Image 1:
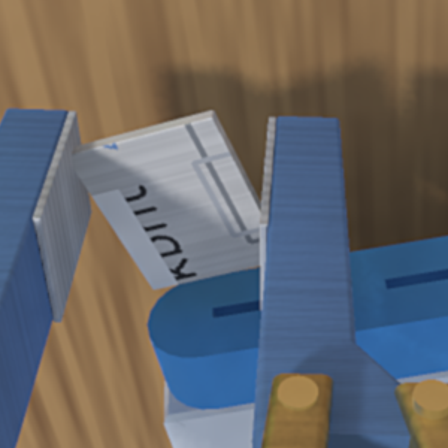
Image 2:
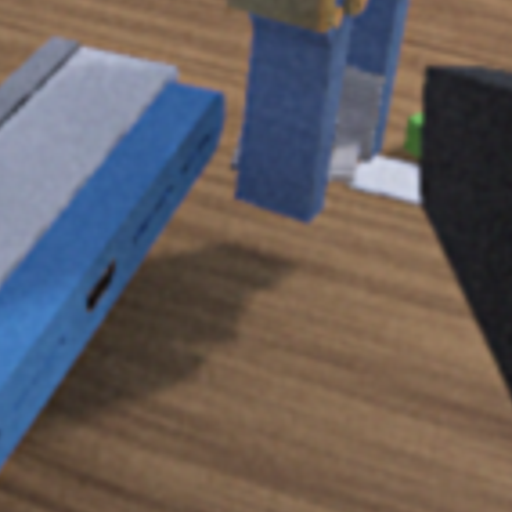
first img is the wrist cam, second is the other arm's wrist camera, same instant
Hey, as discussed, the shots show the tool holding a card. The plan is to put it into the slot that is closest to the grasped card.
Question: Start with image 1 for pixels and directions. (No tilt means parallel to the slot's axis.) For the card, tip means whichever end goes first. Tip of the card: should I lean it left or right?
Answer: Left.
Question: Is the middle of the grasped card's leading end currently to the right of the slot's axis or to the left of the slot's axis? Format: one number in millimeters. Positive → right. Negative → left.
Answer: -9.1
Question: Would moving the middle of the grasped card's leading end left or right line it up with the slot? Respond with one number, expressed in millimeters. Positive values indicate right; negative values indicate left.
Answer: 9.1
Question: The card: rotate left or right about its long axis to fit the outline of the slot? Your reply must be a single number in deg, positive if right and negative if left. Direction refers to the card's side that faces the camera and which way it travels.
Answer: 6
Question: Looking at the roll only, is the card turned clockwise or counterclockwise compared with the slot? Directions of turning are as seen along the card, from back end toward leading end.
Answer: clockwise
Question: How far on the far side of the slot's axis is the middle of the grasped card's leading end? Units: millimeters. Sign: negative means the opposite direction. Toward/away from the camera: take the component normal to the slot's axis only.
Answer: 2.8
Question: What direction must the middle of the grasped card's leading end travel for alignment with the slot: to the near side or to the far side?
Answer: near side
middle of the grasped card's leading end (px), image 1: (219, 271)
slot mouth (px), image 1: (281, 301)
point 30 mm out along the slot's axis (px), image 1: (250, 170)
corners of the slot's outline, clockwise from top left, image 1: (212, 307), (349, 285), (351, 295), (213, 318)
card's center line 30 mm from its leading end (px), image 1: (144, 142)
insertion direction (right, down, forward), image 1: [0.13, 0.74, 0.66]
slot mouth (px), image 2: (195, 153)
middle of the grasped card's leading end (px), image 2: (236, 147)
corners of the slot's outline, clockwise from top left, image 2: (211, 127), (211, 134), (179, 180), (179, 172)
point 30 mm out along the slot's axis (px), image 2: (307, 177)
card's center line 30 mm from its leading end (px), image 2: (349, 158)
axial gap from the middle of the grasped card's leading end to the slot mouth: 8.2 mm
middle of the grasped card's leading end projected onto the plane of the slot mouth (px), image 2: (207, 140)
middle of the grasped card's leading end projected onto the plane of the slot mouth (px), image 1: (228, 304)
